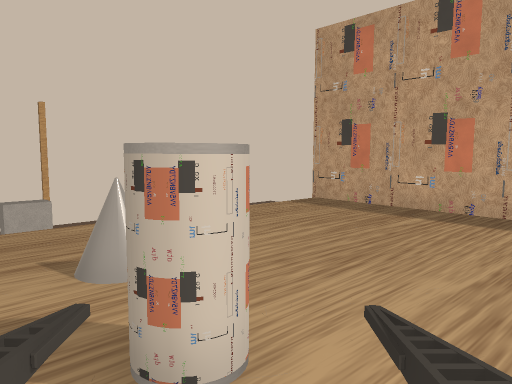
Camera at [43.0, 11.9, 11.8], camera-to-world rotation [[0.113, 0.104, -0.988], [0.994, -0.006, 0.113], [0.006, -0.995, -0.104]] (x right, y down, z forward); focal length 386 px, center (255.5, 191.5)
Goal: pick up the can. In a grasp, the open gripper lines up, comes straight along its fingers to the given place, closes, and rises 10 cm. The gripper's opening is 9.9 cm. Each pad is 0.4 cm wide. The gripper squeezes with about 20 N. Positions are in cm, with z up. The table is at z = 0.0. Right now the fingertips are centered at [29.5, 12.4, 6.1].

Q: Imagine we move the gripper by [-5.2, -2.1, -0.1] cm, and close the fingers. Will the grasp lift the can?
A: No
